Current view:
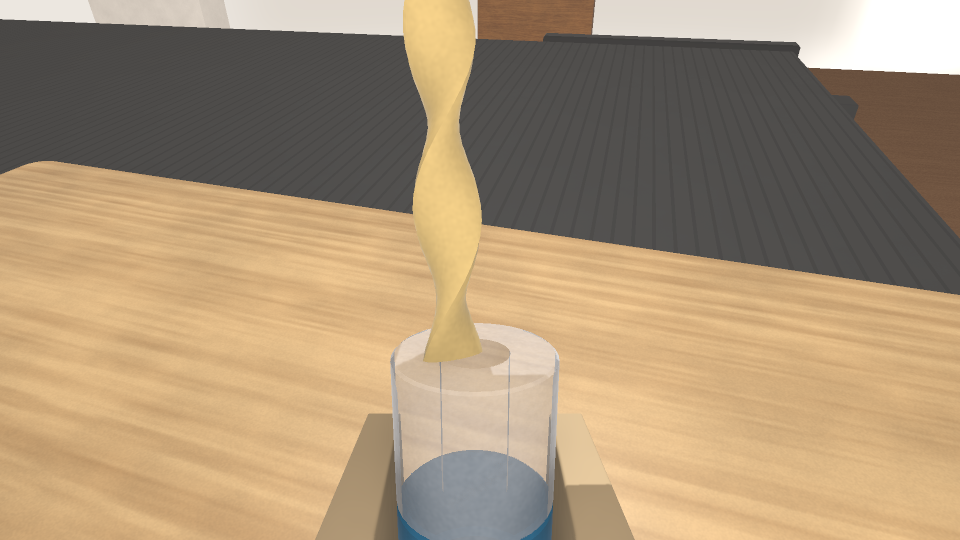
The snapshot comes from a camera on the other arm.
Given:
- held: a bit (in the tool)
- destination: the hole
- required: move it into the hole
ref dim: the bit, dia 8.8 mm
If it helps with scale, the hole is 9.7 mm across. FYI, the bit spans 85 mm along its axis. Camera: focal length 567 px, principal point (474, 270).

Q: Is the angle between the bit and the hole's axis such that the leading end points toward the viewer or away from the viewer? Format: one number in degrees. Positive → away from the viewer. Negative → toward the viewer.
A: -7

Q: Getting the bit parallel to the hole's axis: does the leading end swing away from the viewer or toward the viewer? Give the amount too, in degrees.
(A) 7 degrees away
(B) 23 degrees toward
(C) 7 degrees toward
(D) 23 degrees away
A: A

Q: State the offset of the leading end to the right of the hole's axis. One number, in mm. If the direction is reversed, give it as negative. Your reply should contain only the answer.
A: -3

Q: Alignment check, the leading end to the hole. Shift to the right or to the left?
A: right

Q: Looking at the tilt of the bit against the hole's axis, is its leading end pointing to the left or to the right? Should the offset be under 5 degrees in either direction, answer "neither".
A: neither

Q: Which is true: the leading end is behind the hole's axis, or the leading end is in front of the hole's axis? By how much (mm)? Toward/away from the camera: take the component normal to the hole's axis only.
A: 2 mm in front

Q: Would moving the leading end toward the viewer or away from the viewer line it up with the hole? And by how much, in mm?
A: 2 mm away

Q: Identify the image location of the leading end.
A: (453, 355)

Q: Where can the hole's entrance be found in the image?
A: (474, 352)

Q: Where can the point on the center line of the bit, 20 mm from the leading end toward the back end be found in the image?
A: (446, 204)

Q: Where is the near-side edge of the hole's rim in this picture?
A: (475, 368)

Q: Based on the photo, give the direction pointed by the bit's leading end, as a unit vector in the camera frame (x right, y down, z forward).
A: [0.04, 0.99, 0.17]

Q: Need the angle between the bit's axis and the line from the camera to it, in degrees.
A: 72

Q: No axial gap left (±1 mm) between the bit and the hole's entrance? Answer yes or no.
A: yes

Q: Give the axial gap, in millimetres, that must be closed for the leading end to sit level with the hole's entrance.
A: 0 mm

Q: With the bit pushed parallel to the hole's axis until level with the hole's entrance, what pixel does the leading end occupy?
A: (453, 358)

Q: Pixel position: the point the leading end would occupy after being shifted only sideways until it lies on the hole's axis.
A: (474, 350)

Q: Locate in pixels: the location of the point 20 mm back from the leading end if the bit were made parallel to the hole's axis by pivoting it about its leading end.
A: (451, 206)
